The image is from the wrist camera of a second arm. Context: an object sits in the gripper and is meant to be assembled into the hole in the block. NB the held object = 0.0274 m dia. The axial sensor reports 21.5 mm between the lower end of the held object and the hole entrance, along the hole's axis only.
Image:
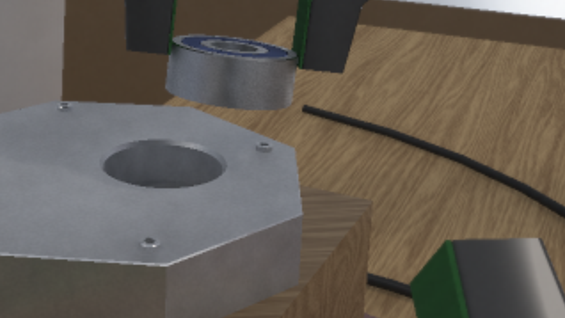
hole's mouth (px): [163, 162]
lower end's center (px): [228, 94]
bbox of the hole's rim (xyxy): [104, 141, 222, 186]
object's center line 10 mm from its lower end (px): [233, 49]
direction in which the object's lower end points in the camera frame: [-0.10, 0.98, 0.16]
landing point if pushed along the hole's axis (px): [224, 186]
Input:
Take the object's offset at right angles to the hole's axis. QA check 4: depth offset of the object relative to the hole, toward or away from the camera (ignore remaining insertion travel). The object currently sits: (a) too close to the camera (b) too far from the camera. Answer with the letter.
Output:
a
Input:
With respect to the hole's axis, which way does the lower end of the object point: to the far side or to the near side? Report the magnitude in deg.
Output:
near side, 6.7°
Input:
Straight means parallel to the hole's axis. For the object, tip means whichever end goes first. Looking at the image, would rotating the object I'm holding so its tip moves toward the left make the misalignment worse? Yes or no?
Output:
Yes
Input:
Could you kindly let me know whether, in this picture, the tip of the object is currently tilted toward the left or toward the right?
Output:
The tip is tilted toward the left.
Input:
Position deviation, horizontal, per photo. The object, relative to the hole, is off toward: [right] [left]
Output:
Right
